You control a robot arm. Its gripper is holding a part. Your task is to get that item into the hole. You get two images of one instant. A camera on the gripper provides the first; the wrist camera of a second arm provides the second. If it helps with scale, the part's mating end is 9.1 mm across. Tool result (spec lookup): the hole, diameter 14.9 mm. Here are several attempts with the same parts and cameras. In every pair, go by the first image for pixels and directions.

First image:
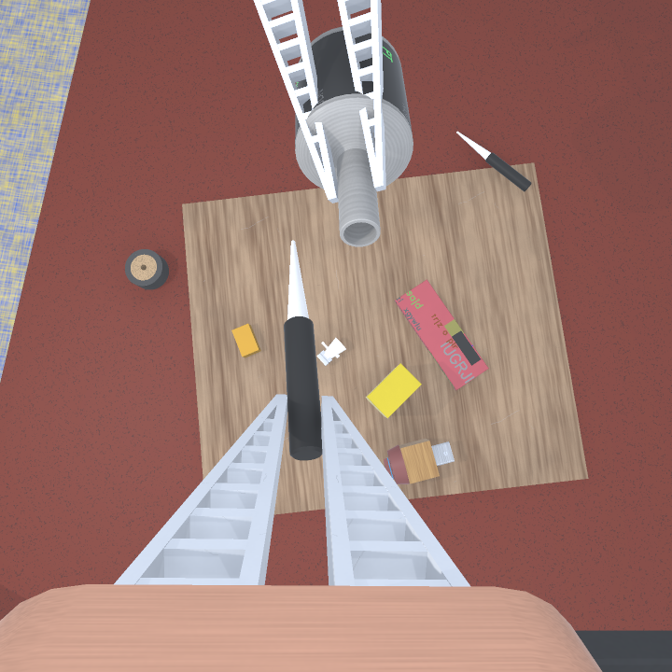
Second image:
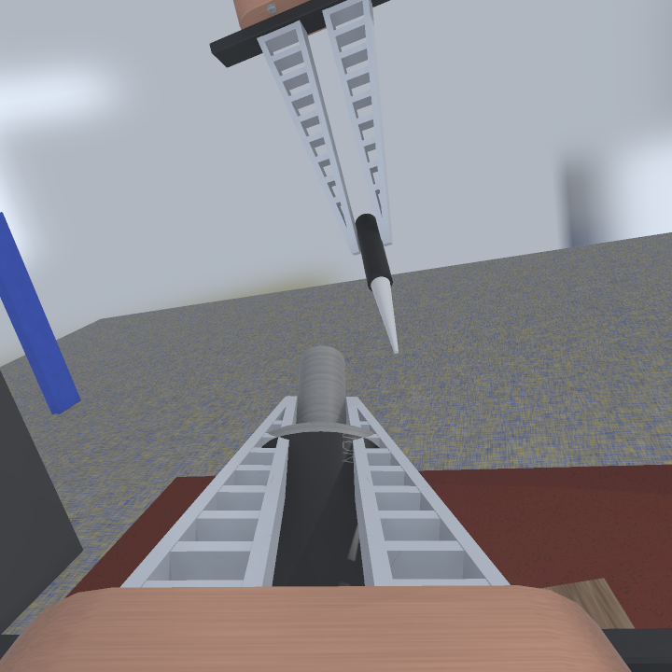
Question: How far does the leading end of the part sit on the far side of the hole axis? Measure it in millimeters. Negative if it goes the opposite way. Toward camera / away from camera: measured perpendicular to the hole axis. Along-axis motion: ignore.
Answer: +4.1
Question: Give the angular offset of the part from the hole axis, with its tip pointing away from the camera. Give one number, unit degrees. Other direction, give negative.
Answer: +2
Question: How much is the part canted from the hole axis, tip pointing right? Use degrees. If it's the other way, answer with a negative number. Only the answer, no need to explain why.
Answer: -4
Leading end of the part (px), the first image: [293, 241]

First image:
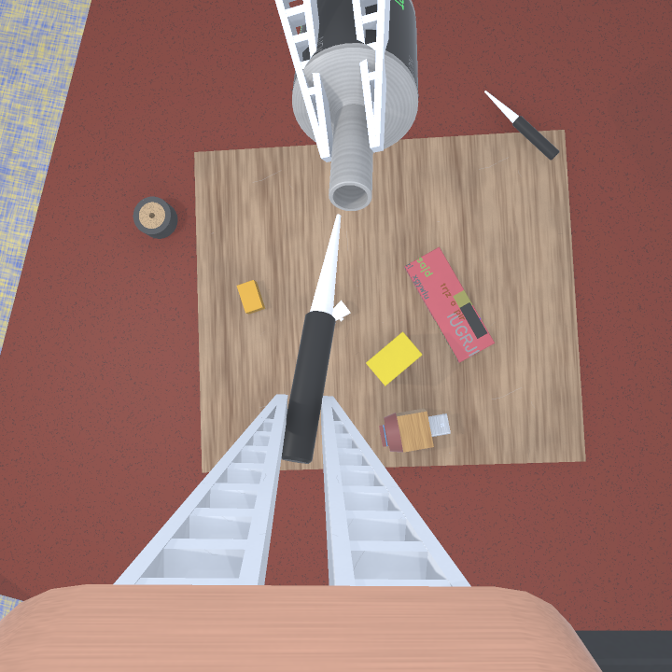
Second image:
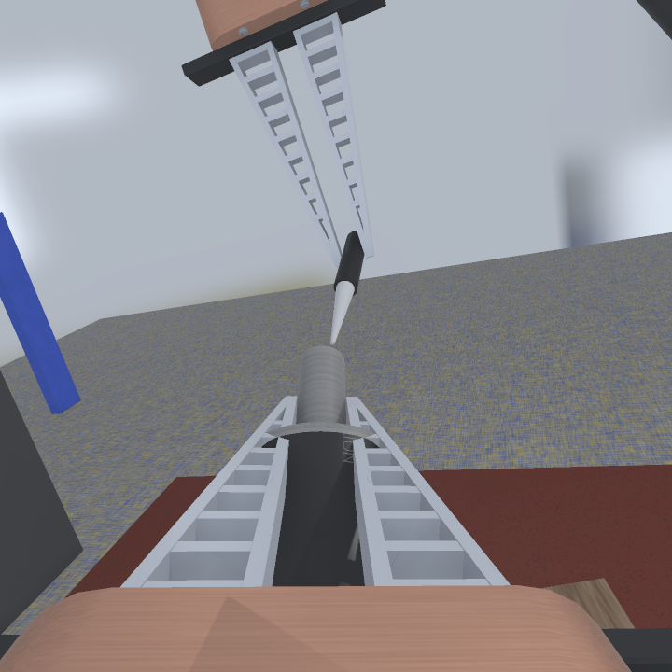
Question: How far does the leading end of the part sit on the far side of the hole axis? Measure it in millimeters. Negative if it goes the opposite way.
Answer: +0.3
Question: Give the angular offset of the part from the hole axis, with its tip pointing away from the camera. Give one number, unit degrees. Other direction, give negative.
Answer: -8
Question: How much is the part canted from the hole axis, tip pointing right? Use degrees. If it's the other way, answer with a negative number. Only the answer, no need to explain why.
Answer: +6
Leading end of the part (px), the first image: [338, 215]

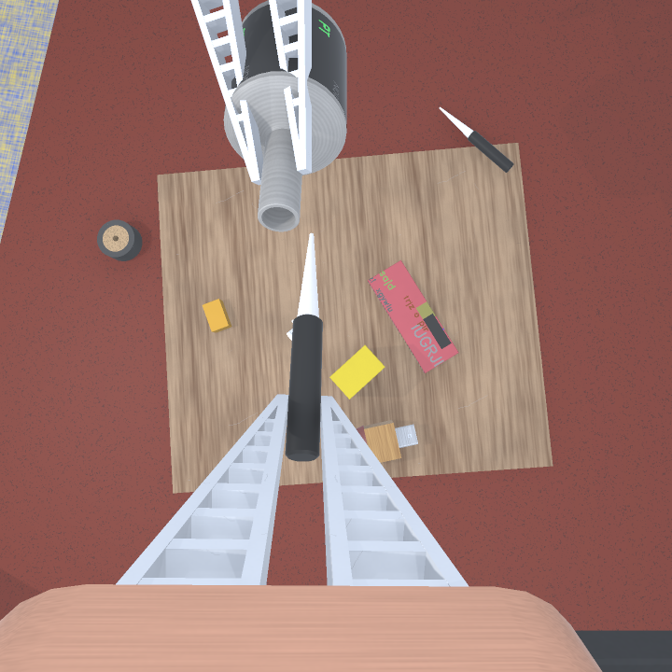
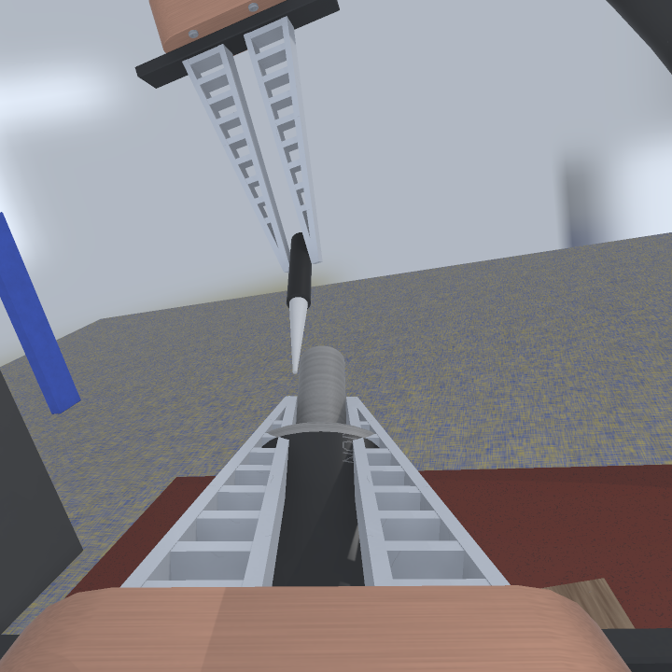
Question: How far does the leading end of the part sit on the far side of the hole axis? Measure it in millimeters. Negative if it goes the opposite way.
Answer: +4.6
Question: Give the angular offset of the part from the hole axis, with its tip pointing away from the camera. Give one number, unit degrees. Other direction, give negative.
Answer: +2
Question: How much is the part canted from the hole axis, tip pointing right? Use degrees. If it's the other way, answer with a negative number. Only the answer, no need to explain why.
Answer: 0
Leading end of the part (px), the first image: [311, 234]
